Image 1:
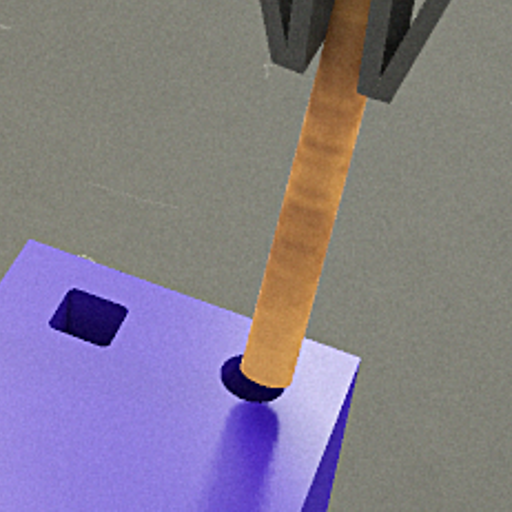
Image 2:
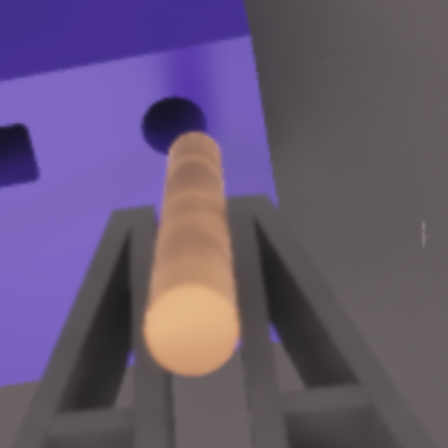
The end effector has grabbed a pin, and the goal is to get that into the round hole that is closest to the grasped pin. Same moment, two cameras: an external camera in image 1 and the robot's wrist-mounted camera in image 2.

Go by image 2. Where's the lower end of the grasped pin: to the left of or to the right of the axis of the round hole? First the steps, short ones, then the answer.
Tip at [194, 158], round hole at [174, 126]
Gap along the axis ≈ 3.5 mm
Pushed straight in, it lands at [193, 142]
Its miss has a component of 17.8 px right
Scale that way ≈ 9.43 px/mm
Offset = 17.8 / 9.43 = 1.9 mm
Final answer: Right
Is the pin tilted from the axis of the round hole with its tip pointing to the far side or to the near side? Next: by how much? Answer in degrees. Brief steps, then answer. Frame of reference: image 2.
If it were straight, the pin would be seen about 28° from end-on
It's seen about 9° from end-on
Its rear end leans 28 - 9 = 19° to the near side, so its tip points to the far side
Final answer: Far side, 19°
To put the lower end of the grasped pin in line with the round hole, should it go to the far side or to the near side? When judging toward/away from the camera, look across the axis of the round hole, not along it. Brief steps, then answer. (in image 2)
Image 2: tip at [194, 158], round hole at [174, 126]
Image 1: tip at [266, 374], round hole at [252, 378]
Let g be the gap along the axis, d the offset away from image 2's camera, and s the offset to the right in image 2
s ≈ 1.9 mm
In image 2 it looks 3.4 mm out along the axis: 0.45 g + 0.9 d - 0.01 s = 3.4
In image 1 it looks 0.7 mm out along the axis: 0.72 g - 0.67 d - 0.19 s = 0.7
Solving: g = 3.4 mm, d = 2.1 mm
Final answer: Near side
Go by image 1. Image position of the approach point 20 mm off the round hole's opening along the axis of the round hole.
[278, 234]
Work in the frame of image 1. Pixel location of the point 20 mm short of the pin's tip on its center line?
[311, 198]
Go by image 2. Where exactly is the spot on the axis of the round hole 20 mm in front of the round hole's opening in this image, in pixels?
[180, 222]
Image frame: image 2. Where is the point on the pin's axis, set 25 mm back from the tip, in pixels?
[193, 202]
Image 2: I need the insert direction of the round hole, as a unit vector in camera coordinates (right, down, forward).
[0.00, -0.53, 0.85]
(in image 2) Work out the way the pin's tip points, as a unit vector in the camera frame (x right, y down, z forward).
[0.05, -0.23, 0.97]
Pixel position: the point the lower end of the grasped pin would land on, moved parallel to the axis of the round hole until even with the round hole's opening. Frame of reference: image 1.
[261, 398]
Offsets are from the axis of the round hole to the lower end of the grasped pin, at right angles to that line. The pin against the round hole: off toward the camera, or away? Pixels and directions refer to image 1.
toward the camera
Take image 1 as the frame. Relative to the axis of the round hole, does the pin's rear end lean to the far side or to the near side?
Far side
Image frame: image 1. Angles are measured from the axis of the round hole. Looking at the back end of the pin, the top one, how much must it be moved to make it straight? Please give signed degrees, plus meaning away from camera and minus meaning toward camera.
-19°
